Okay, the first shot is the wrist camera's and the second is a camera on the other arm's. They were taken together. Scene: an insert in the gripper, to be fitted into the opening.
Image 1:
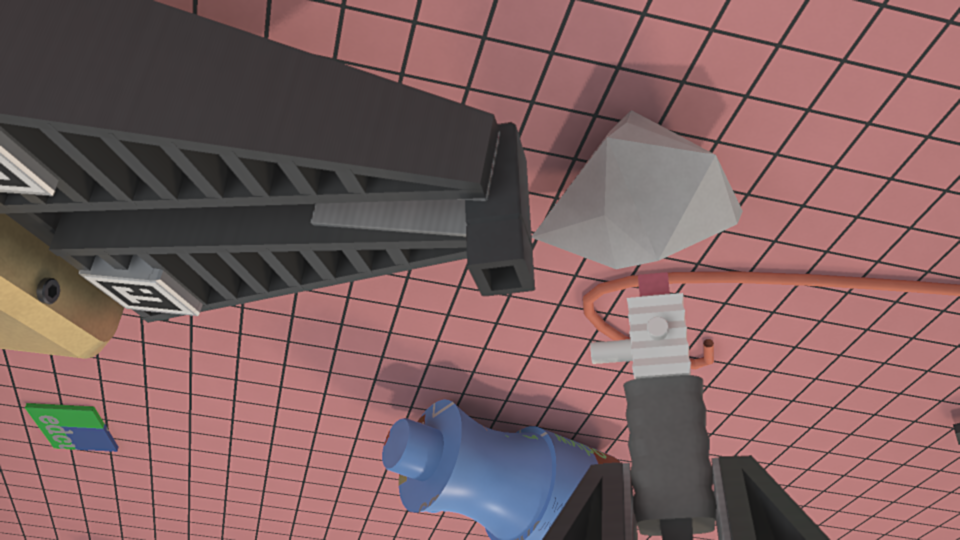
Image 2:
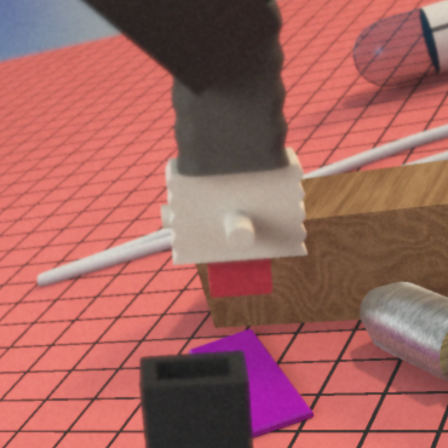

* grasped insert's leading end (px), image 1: (653, 283)
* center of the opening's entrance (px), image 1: (502, 278)
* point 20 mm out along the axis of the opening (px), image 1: (508, 408)
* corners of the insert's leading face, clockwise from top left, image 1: (637, 274), (667, 271), (669, 292), (640, 294)
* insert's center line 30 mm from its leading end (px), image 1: (672, 481)
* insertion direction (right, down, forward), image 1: [-0.04, -0.90, 0.43]
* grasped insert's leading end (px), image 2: (240, 289)
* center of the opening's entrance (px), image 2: (192, 368)
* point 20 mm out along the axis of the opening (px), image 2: (178, 195)
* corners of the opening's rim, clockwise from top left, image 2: (156, 362), (228, 357), (230, 375), (156, 380)
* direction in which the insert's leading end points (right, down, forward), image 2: [0.13, 0.94, 0.32]
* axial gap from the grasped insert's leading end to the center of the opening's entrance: 0.6 mm
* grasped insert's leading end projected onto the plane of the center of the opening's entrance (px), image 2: (240, 293)
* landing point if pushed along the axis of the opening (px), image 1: (653, 279)

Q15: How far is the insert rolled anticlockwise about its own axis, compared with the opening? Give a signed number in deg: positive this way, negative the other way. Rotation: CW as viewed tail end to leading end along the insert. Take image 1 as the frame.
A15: 0.0

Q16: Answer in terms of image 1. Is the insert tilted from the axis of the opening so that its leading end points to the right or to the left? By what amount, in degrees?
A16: right, 1.6 degrees

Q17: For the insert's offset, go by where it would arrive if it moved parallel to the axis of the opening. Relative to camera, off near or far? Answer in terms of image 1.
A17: Far

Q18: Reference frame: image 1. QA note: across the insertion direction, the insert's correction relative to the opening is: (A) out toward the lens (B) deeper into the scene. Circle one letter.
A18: A

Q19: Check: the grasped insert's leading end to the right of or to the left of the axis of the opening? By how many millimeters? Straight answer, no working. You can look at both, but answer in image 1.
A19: right, 22.4 mm

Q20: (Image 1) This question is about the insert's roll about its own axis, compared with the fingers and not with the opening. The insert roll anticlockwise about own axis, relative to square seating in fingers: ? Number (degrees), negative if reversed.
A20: 0.0

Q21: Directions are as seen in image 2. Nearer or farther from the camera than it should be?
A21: farther

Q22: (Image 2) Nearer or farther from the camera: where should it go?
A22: nearer
